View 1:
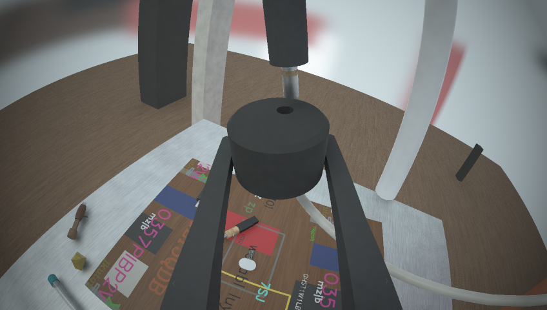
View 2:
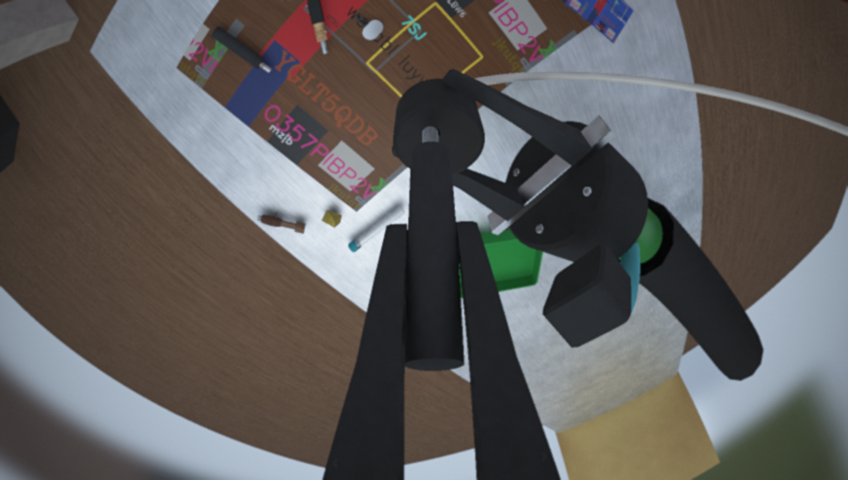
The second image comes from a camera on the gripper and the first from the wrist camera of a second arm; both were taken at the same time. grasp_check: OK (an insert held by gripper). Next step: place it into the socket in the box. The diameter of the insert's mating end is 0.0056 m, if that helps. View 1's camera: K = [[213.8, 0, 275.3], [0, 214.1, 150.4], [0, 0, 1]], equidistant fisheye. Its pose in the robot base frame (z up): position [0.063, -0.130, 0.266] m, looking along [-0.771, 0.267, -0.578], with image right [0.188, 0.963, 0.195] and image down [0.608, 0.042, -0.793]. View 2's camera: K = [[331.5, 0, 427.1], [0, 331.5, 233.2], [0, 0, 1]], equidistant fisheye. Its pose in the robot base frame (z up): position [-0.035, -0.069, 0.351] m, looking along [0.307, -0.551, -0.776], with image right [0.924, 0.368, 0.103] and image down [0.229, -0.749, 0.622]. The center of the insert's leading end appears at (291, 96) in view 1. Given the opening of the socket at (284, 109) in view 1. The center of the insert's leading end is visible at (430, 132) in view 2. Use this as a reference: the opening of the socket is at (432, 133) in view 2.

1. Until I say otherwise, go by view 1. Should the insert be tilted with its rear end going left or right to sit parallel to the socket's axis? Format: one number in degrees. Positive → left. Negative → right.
-4
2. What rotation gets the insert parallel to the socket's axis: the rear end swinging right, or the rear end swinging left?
Right
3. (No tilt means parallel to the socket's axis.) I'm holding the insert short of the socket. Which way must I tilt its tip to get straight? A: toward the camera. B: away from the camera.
A
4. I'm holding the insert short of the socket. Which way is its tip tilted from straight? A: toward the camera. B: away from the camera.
B
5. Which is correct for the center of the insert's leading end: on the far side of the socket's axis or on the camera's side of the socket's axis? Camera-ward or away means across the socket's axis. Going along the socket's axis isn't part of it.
Far side
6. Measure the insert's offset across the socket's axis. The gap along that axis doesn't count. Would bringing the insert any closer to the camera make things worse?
No
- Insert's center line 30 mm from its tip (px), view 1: (285, 13)
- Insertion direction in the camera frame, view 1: [0.02, 0.78, 0.62]
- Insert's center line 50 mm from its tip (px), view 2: (432, 251)
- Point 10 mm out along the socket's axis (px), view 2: (433, 149)
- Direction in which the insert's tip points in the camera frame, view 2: [-0.01, -0.82, 0.58]
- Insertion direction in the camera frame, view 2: [-0.02, -0.77, 0.64]
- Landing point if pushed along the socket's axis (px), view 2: (429, 126)
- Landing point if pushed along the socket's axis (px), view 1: (291, 106)
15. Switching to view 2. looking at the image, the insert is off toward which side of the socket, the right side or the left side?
the left side
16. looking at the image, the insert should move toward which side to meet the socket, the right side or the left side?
the right side
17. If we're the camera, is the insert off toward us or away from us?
toward us
